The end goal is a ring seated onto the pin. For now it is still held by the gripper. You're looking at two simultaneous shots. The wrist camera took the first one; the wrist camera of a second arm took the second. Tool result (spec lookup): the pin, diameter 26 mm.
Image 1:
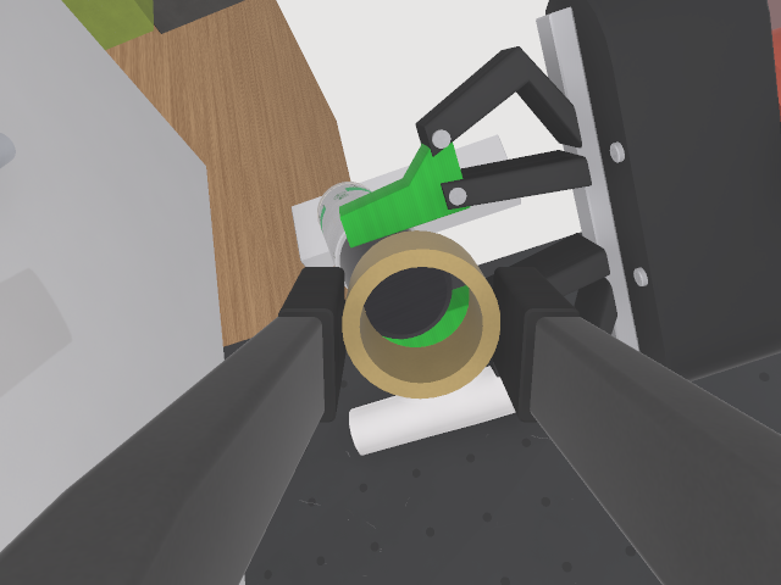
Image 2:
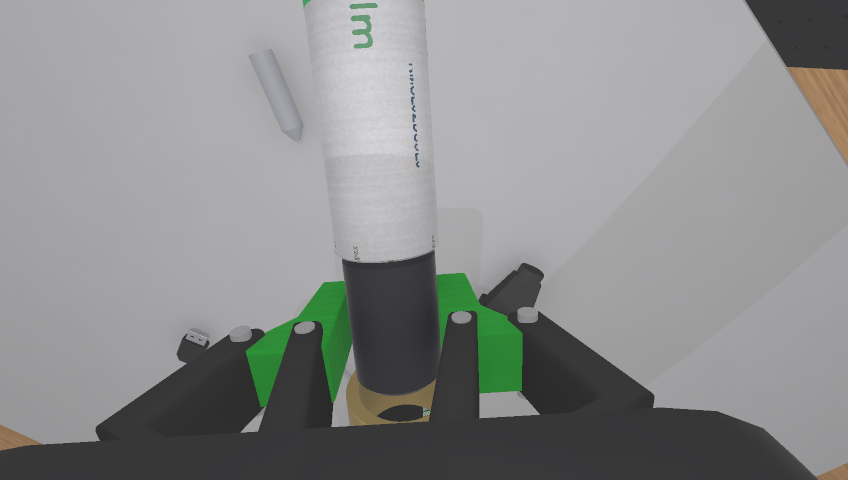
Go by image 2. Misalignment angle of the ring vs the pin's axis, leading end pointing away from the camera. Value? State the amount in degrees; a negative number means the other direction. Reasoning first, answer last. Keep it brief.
Leading end at (403, 385)
10 mm back along its center line: (404, 410)
If it were straight, that would be at (406, 413)
The difference has a component of 3.5 px farther from the camera
At about 2.17 px/mm, that's 3.5 / 2.17 = 1.6 mm
Its rear end leans asin(1.6 / 10) = 9° that way, so its leading end points closer to the camera
Final answer: -9
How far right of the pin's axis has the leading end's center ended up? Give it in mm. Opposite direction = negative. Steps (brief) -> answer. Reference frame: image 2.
Leading end at (403, 385), pin at (400, 373)
Gap along the axis ≈ 2.9 mm
Pushed straight on, it lands at (402, 376)
Its miss has a component of 2.2 px right
Scale that way ≈ 3.33 px/mm
Offset = 2.2 / 3.33 = 0.7 mm
Final answer: 0.7
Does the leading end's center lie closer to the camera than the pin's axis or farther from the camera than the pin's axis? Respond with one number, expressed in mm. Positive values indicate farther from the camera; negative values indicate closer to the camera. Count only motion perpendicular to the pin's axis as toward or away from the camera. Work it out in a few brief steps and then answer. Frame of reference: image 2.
Image 2: leading end at (403, 385), pin at (400, 373)
Image 1: leading end at (416, 297), pin at (405, 294)
Let g be the gap along the axis, d the offset away from image 2's camera, and s the offset to the right in image 2
s ≈ 0.7 mm
In image 2 it looks 3.6 mm out along the axis: 0.84 g - 0.54 d = 3.6
In image 1 it looks 1.8 mm across the axis (right is positive): -0.93 d - 0.38 s = 1.8
Solving: g = 2.9 mm, d = -2.2 mm
Final answer: -2.2
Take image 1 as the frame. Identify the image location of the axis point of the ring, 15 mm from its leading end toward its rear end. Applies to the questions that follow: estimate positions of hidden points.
(419, 316)
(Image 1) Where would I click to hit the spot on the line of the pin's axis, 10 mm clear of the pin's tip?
(413, 306)
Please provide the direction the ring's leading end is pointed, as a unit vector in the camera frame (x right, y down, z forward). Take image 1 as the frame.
[0.00, -0.27, 0.96]
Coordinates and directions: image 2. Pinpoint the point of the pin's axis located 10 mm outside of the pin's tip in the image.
(402, 401)
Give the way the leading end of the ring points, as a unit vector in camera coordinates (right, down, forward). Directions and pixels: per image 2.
[-0.01, -0.92, -0.40]
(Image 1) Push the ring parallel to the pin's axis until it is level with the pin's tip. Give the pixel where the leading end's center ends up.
(413, 294)
